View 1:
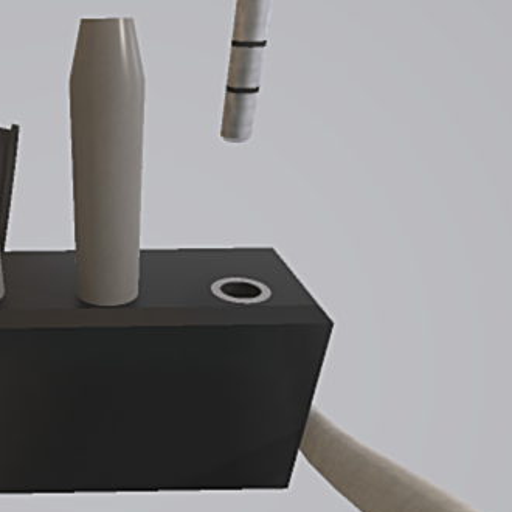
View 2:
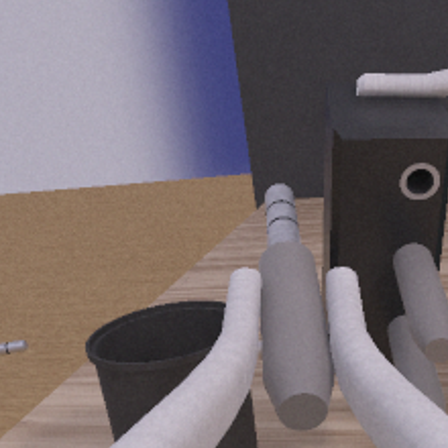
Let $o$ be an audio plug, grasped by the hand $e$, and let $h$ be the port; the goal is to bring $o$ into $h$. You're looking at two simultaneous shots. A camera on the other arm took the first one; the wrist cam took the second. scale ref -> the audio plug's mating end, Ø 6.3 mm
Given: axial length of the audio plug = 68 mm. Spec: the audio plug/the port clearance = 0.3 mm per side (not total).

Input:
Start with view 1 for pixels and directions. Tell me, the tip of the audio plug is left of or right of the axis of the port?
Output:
Left

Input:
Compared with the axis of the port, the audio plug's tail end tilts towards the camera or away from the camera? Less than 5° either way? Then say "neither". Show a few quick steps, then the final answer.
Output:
If it were straight, the audio plug would be seen about 80° from end-on
It's seen about 77° from end-on
Its tail end leans 80 - 77 = 3° towards the camera, so its leading end points away from the camera
Answer: neither

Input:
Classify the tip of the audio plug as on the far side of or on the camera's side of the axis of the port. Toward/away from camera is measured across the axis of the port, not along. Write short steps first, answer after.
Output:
View 1: leading end at (235, 139), port at (240, 290)
View 2: leading end at (279, 195), port at (420, 181)
Let g be the gap along the axis, d the offset away from view 1's camera, and s the offset to the right in view 1
s ≈ -4.8 mm
In view 1 it looks 30.1 mm out along the axis: 0.91 g + 0.41 d + 0.01 s = 30.1
In view 2 it looks -9.2 mm out along the axis: 0.44 g - 0.58 d - 0.68 s = -9.2
Solving: g = 17.5 mm, d = 34.7 mm
Answer: Far side
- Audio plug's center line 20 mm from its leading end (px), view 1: (251, 23)
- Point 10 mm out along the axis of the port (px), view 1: (249, 232)
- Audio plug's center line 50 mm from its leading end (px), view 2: (294, 331)
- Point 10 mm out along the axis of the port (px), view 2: (427, 199)
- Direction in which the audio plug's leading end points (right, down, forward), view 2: [-0.08, -0.51, 0.86]
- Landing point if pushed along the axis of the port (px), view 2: (280, 164)
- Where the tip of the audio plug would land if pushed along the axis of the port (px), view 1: (224, 223)

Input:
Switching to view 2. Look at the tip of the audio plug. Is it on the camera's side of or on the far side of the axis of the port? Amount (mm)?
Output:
Camera's side, 12.0 mm
